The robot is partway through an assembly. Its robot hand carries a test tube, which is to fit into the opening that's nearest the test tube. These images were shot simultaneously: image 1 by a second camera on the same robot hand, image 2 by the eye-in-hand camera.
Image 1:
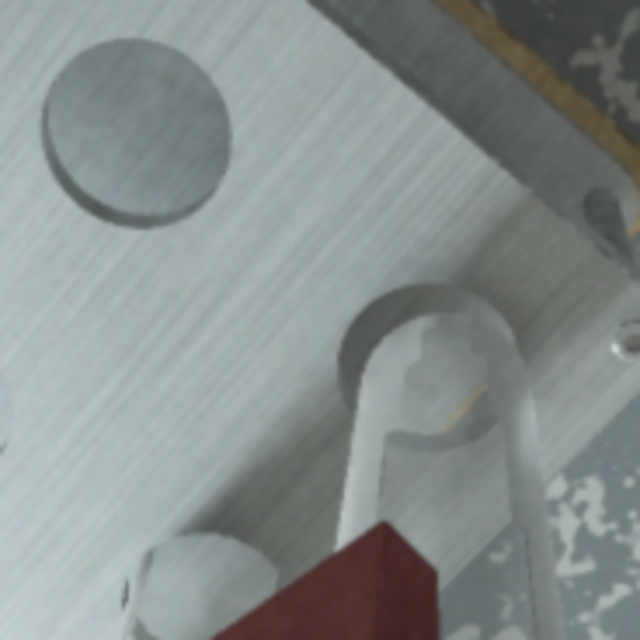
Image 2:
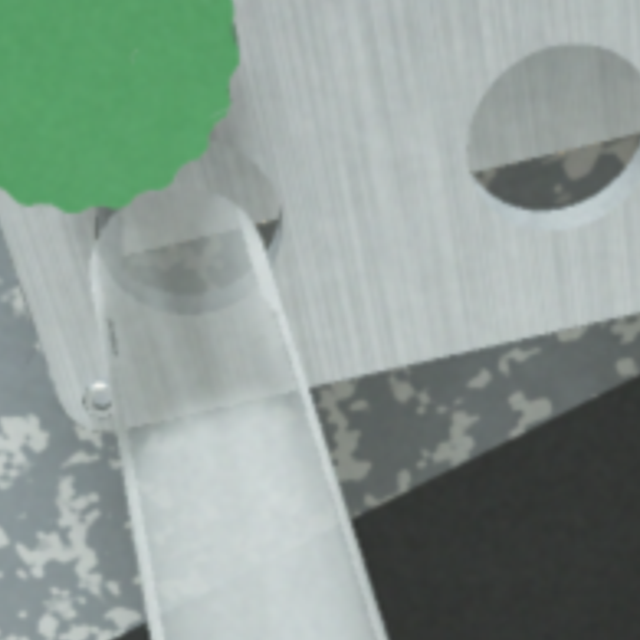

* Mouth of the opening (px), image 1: (428, 369)
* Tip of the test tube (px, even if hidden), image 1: (445, 394)
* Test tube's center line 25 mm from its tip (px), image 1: (445, 466)
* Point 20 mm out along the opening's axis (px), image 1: (427, 441)
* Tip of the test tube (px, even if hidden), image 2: (176, 264)
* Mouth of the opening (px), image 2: (189, 229)
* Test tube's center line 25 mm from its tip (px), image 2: (206, 387)
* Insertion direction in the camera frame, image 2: [-0.05, -0.64, 0.77]
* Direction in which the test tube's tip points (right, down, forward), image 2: [-0.14, -0.68, 0.72]
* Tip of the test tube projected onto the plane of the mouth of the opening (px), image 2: (175, 240)
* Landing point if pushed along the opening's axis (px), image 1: (445, 373)
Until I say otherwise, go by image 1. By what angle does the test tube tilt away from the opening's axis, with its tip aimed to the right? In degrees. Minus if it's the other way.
+0.4
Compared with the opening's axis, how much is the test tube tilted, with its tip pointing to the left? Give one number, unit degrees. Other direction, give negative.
-0.4
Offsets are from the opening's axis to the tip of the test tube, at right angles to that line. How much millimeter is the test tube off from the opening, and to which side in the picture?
2.0 mm to the right
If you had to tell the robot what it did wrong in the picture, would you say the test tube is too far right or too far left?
I'd say it's too far right.
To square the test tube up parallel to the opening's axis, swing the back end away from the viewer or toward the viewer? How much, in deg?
6.6° away
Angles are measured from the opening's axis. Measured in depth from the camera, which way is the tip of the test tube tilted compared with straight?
Away from the camera
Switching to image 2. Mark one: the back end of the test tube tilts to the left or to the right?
right
